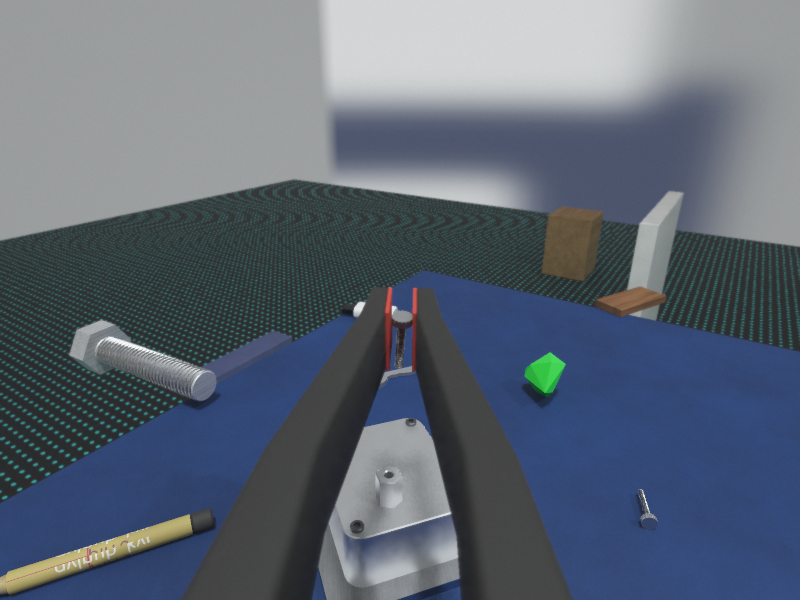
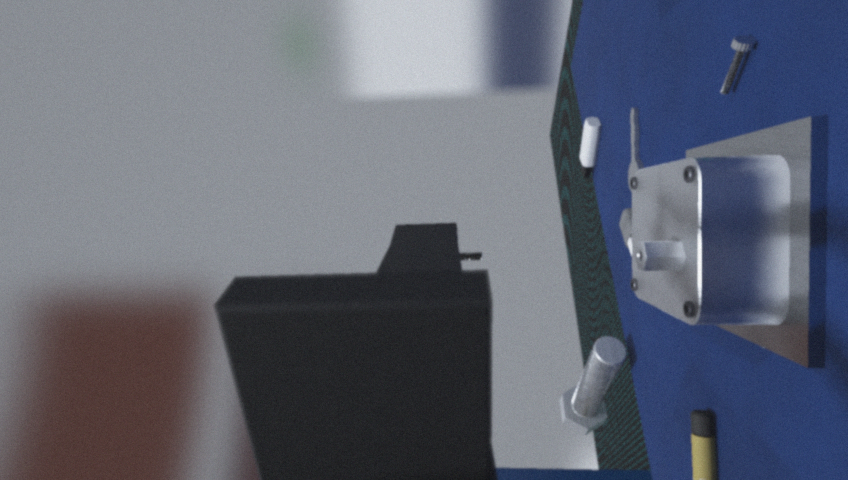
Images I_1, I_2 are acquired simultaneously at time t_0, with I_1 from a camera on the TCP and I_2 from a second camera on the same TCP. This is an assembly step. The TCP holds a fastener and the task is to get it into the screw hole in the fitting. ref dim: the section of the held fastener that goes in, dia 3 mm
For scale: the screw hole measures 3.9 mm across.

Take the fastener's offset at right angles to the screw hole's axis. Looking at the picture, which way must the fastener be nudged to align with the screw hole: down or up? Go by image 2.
Down

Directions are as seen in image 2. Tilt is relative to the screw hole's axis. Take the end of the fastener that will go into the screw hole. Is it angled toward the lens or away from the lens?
Away from the lens

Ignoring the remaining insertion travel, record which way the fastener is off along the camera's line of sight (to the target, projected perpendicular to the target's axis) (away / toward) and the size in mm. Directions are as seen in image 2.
Toward, 8 mm

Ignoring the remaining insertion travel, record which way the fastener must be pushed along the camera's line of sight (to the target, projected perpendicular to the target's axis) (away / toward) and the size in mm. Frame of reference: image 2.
Away, 8 mm
